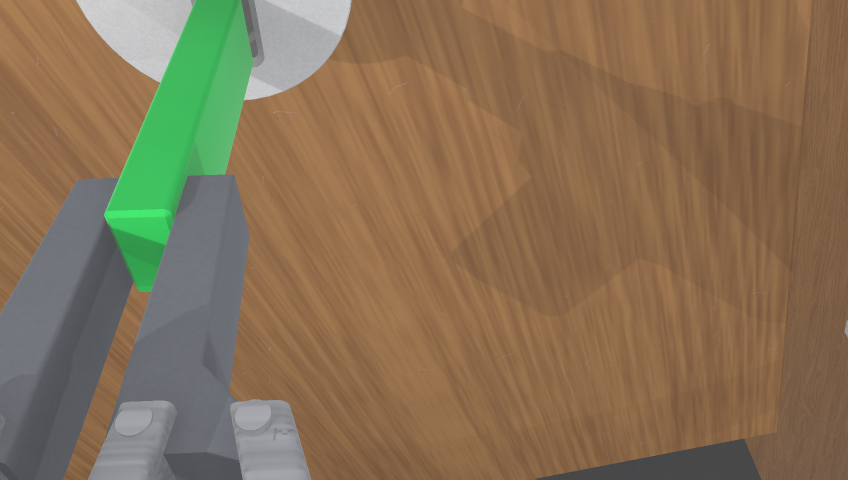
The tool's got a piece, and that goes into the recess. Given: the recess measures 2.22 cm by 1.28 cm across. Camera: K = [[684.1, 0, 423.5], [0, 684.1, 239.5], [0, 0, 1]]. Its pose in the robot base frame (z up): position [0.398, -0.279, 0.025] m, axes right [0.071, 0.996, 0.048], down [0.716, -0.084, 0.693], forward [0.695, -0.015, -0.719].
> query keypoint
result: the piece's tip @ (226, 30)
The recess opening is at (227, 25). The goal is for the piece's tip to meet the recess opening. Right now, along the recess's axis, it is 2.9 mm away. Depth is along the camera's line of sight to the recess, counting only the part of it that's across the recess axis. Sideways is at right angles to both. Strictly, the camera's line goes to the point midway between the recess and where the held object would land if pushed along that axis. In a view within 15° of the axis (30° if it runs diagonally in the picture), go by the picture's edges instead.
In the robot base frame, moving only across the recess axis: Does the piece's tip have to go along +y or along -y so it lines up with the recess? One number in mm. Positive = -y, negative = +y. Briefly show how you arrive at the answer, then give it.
Move right ≈ -0.1 mm, along [0.52, 0.85, 0.00]
Move farther from the camera ≈ 0.0 mm, along [0.85, -0.52, 0.00]
y: -0.1 × 0.85 + 0.0 × -0.52 = -0.1 mm
Answer: +0.1

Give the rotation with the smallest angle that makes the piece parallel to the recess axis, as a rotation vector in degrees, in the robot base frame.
[0, 0, 0]

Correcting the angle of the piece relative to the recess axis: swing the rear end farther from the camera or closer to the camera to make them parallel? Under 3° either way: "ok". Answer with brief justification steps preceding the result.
If it were straight, the piece would be seen about 29° from end-on
It's seen about 29° from end-on
Its rear end leans 29 - 29 = 0°
Answer: ok

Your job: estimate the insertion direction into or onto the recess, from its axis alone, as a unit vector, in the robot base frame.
[0.00, 0.00, -1.00]

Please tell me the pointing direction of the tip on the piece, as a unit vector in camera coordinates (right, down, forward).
[-0.05, -0.70, 0.72]

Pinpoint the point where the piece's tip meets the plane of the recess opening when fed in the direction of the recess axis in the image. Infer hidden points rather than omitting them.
(228, 25)
